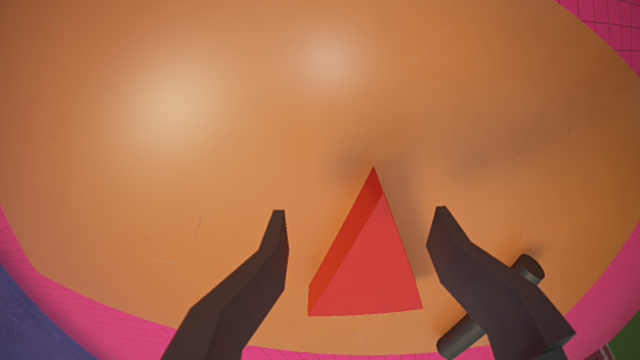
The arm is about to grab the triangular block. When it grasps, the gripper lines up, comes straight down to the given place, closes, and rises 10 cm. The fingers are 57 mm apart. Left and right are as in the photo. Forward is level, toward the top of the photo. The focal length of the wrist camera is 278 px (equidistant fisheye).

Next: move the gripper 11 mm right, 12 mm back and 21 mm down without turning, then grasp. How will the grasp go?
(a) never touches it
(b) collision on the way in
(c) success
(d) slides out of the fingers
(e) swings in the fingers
c

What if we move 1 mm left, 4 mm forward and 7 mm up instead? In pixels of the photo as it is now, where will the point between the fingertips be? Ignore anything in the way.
[362, 236]

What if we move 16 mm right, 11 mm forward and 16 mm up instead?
[417, 236]

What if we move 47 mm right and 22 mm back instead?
[455, 262]
